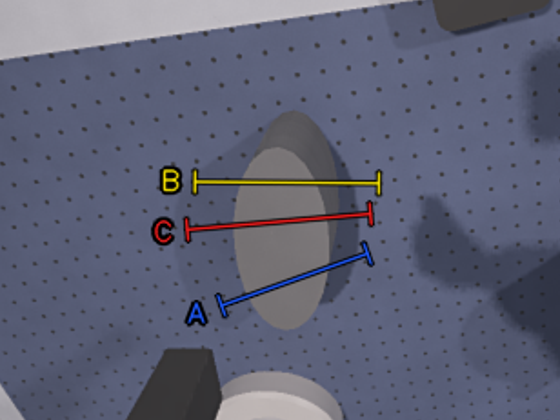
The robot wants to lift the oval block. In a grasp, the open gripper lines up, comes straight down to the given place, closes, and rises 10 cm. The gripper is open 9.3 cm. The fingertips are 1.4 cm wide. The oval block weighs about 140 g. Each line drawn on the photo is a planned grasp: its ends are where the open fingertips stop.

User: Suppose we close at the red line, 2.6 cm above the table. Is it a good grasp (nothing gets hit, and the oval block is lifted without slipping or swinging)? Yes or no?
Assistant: Yes
